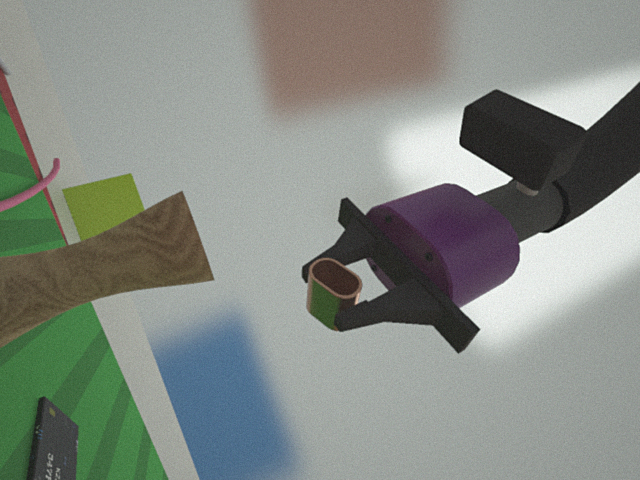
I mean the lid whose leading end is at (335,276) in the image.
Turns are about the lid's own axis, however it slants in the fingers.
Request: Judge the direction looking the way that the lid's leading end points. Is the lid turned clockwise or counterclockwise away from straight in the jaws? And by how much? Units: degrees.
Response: 19 degrees clockwise
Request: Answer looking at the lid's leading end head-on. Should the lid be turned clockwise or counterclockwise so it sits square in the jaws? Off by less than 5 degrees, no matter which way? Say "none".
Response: Clockwise
